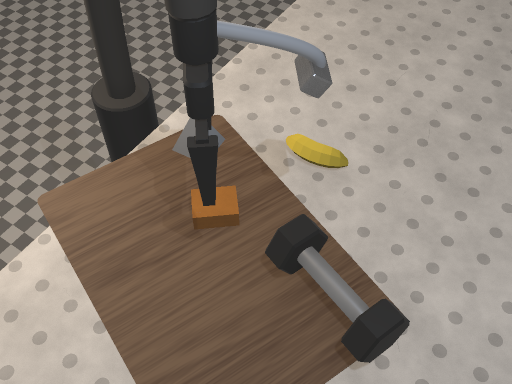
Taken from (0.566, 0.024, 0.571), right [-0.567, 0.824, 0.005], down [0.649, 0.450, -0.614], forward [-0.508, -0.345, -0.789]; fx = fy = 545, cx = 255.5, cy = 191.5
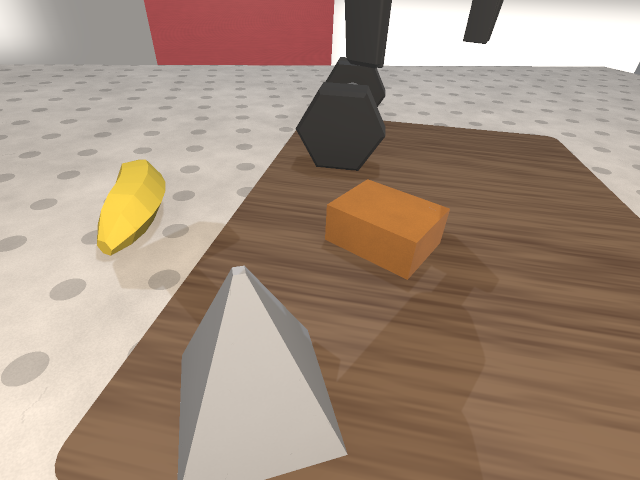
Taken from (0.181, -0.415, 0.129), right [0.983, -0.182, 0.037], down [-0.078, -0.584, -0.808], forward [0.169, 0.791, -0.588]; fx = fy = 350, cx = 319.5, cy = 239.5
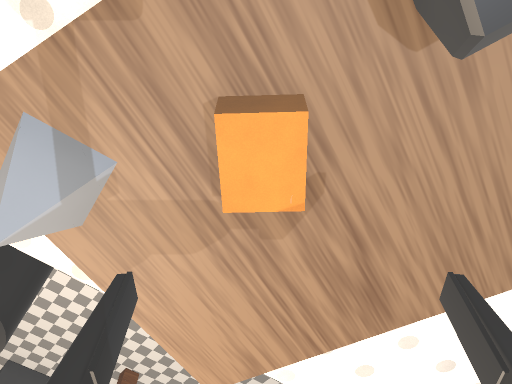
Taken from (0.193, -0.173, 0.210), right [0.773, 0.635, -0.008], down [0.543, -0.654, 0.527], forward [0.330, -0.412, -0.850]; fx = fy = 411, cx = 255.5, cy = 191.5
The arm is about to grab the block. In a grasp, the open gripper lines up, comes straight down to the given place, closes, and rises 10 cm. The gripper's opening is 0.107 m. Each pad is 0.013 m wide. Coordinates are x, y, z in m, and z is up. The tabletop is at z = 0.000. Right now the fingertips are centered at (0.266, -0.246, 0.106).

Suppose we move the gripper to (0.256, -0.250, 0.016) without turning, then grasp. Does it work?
Yes.
